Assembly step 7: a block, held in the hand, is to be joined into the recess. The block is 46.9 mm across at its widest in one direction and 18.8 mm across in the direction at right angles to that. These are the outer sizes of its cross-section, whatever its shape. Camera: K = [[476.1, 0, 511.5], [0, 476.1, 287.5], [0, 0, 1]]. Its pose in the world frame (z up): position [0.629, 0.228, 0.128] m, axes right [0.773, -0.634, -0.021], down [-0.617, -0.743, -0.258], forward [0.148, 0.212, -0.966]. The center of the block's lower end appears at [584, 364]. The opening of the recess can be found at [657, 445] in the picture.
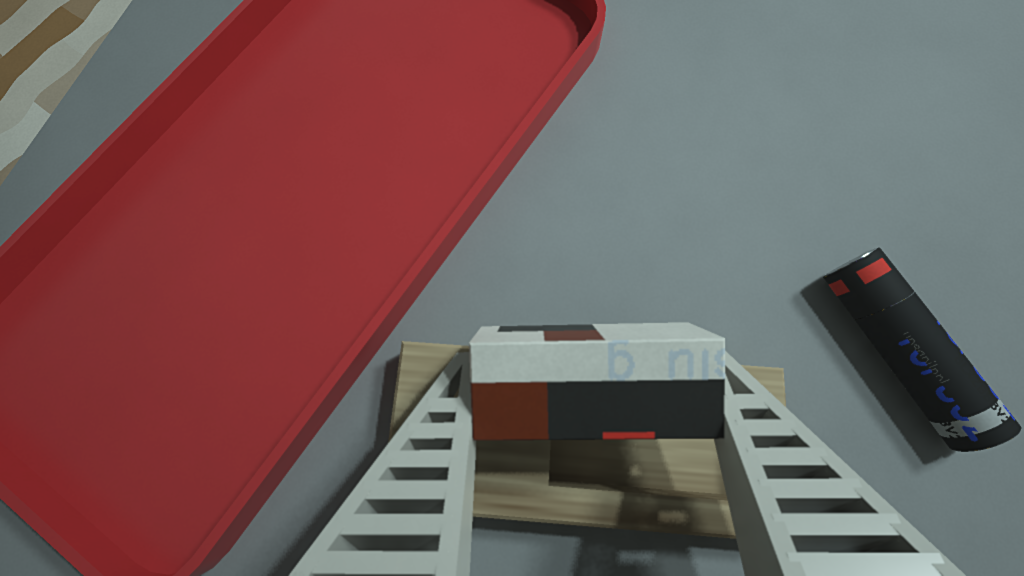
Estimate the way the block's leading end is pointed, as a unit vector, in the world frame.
[0.22, 0.23, -0.95]
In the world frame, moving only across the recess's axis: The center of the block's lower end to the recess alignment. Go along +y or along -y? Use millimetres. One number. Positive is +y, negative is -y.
-24.6
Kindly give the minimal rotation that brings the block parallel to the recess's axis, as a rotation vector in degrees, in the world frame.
[-13, 13, 0]
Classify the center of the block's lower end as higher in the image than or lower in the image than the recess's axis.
Higher
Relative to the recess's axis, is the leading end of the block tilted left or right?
Right
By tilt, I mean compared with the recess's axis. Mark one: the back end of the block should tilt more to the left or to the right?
right
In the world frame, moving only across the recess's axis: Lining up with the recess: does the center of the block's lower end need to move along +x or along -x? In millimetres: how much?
+x, 1.5 mm
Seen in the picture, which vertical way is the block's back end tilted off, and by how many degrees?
Down, 19°
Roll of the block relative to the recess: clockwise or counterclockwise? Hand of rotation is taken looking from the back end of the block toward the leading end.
Counterclockwise
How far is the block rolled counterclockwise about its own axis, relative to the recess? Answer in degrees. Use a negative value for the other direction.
5
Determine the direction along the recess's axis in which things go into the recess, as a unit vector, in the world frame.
[0.00, 0.00, -1.00]
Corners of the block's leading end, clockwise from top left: [481, 326], [687, 322], [687, 403], [484, 405]
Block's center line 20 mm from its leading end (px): [595, 388]
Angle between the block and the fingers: 45°
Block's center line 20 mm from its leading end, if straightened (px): [597, 353]
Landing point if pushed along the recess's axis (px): [581, 366]
